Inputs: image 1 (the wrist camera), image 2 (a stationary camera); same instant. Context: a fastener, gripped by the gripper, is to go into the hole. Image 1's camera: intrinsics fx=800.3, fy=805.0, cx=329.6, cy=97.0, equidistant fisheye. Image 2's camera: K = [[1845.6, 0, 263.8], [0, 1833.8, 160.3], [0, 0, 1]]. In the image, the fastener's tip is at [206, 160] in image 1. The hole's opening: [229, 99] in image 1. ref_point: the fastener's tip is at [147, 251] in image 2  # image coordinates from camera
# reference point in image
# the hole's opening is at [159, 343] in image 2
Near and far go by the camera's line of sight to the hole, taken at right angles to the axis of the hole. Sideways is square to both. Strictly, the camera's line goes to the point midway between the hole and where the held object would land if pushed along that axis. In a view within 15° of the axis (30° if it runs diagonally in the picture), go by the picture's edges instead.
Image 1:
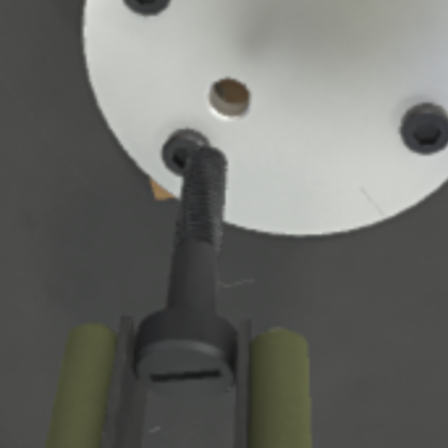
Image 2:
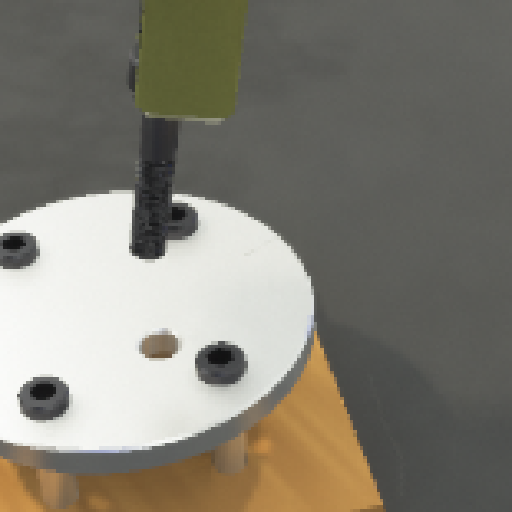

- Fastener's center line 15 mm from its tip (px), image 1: [196, 259]
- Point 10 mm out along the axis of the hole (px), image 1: [215, 135]
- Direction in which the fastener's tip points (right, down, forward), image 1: [-0.04, -0.59, 0.81]
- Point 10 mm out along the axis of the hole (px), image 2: [153, 287]
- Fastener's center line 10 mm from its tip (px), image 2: [154, 186]
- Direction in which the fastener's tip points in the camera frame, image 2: [-0.12, 0.86, 0.49]
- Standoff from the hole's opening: 16 mm
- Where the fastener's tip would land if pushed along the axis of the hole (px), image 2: [158, 343]
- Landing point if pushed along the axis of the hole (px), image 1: [229, 97]
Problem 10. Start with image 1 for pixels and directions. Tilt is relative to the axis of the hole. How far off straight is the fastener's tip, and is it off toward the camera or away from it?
8°, toward the camera
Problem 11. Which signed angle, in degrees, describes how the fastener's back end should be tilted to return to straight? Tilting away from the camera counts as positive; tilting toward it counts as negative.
-8°
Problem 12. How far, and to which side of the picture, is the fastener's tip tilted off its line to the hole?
9° to the left
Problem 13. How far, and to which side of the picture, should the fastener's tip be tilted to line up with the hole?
9° to the right
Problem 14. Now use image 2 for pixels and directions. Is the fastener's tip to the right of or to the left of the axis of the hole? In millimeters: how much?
0 mm
